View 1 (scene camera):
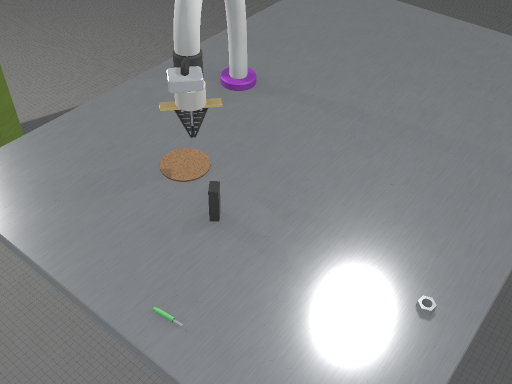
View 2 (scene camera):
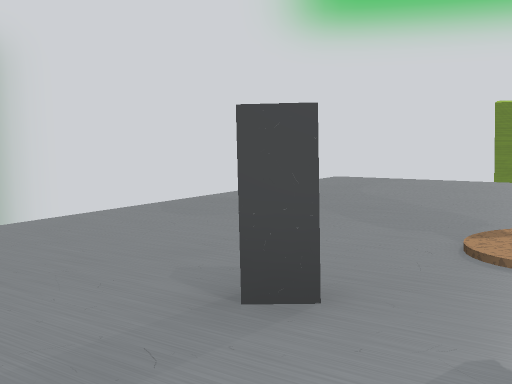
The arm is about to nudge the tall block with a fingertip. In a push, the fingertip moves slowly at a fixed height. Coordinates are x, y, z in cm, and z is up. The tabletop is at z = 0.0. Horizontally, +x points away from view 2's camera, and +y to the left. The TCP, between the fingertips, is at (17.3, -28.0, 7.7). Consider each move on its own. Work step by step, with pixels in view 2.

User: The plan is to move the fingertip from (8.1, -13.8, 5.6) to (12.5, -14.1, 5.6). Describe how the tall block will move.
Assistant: Center of mass: (279, 202)
Path: (273, 157) to (277, 150)
The push is 5.6 cm up, and the edge of the base is 0.9 cm past the center of mass.
Tipping takes table friction over about 0.2, and most tables have more.
Answer: It starts to tip over.

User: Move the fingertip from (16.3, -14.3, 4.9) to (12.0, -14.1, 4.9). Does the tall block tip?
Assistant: Center of mass: (279, 202)
Path: (278, 162) to (277, 170)
The push is 4.9 cm up, and the edge of the base is 0.9 cm past the center of mass.
Tipping takes table friction over about 0.2, and most tables have more.
Answer: Yes.
